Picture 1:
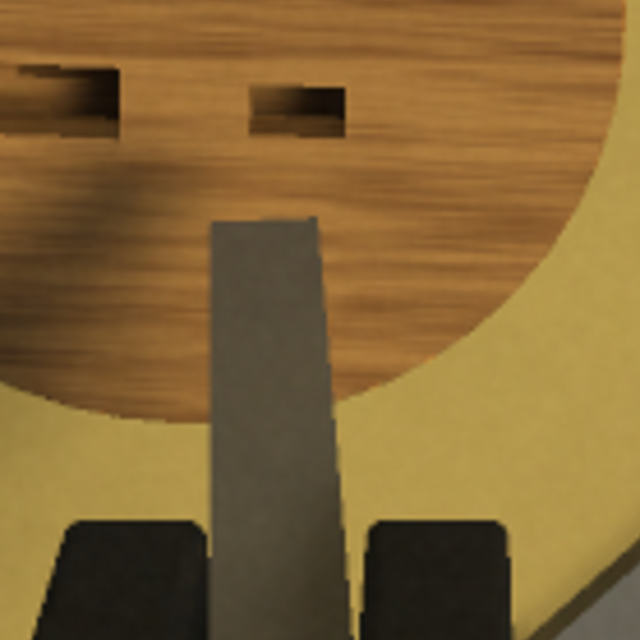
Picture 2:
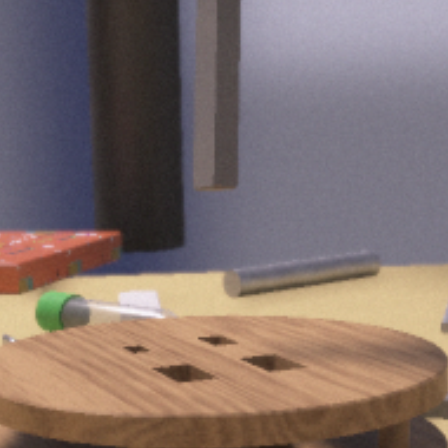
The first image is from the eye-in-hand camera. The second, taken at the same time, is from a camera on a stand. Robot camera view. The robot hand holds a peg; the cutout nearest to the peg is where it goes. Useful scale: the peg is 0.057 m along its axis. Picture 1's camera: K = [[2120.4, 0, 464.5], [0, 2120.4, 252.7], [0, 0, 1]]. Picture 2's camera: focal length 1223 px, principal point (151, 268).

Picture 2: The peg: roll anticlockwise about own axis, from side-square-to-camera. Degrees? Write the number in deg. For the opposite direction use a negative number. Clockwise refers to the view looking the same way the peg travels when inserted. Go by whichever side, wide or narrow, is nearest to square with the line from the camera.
26

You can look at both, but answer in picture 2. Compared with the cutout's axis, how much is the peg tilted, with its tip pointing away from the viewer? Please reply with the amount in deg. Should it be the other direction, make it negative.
-8

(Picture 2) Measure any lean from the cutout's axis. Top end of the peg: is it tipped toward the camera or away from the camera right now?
away

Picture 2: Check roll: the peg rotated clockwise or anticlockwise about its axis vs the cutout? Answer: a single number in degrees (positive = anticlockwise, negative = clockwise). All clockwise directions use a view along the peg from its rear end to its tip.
3
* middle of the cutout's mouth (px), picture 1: (297, 111)
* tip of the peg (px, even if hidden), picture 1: (264, 242)
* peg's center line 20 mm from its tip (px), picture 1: (270, 383)
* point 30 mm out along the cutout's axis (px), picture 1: (270, 251)
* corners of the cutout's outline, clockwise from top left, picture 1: (248, 83), (346, 88), (345, 138), (248, 134)
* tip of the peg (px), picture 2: (214, 189)
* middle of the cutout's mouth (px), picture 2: (217, 340)
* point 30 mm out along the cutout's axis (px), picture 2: (213, 180)
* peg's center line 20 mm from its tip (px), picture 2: (217, 81)
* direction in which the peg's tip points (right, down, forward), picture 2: [-0.02, 1.00, 0.00]
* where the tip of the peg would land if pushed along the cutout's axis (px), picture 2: (219, 341)
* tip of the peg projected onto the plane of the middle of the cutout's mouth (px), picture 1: (290, 111)

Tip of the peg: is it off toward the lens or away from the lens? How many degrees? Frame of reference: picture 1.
Toward the lens, 5°

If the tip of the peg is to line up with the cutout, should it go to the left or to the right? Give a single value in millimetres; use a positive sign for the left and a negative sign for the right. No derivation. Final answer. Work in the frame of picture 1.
-1
